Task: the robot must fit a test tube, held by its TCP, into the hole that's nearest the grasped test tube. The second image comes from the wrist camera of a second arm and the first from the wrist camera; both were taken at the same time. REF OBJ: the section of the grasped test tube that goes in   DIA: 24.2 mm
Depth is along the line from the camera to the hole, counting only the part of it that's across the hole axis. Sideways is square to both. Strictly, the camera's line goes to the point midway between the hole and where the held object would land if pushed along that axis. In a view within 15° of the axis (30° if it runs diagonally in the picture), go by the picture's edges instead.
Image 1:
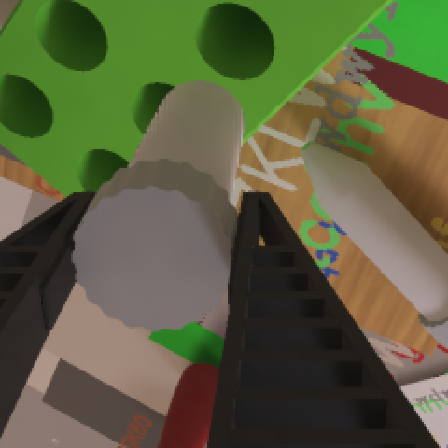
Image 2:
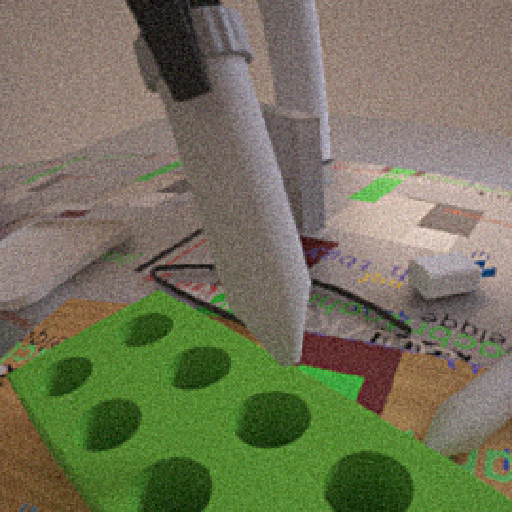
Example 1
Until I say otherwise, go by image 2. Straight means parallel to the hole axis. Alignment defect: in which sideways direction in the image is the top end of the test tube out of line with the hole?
Left
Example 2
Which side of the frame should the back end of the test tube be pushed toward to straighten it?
Right
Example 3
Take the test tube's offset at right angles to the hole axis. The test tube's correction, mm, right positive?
-7.5 mm
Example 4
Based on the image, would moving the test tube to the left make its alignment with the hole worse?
No
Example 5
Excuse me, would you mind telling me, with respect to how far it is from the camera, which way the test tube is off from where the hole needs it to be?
Too near the camera
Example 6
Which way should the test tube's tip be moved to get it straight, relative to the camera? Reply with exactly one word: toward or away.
away
